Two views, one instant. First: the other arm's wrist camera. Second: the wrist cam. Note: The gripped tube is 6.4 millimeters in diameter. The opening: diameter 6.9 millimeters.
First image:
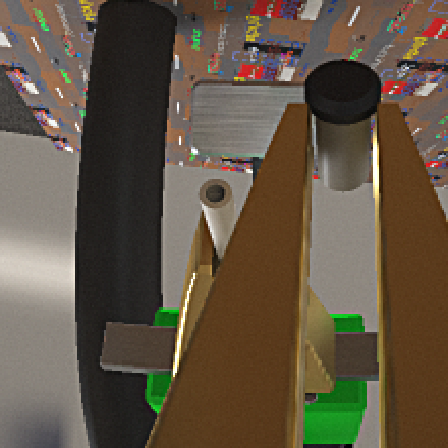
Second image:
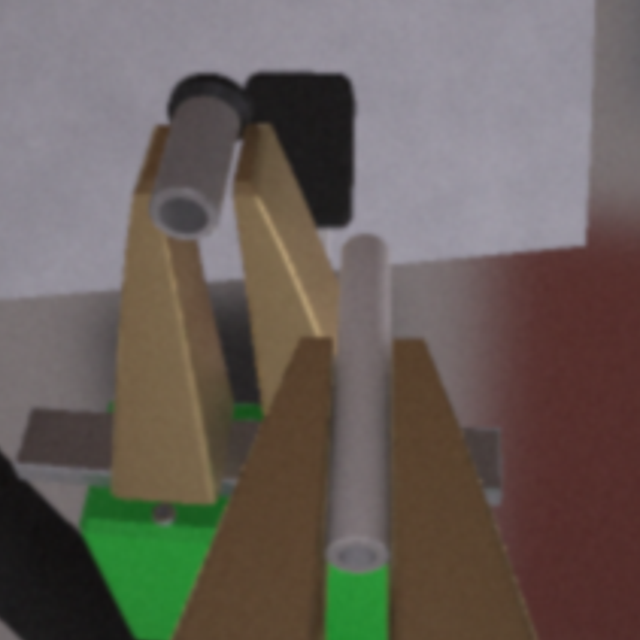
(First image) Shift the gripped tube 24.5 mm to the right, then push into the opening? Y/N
No. Swing the gripped tube's rear end 7 degrees toward the viewer, pivoting on its tip. Then make that move, and push it straight in.
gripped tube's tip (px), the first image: (215, 193)
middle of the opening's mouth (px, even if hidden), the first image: (343, 172)
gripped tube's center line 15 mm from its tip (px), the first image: (224, 226)
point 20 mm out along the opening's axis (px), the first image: (343, 227)
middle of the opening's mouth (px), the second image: (183, 216)
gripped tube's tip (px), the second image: (365, 252)
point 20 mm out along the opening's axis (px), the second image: (155, 333)
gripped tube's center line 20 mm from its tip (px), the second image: (362, 361)
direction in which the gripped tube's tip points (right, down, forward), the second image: [0.04, -0.61, 0.79]
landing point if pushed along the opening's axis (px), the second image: (366, 241)
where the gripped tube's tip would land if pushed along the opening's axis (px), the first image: (213, 187)
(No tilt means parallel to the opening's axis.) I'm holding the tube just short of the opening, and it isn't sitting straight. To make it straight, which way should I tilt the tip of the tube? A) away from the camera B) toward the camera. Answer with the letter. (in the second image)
B
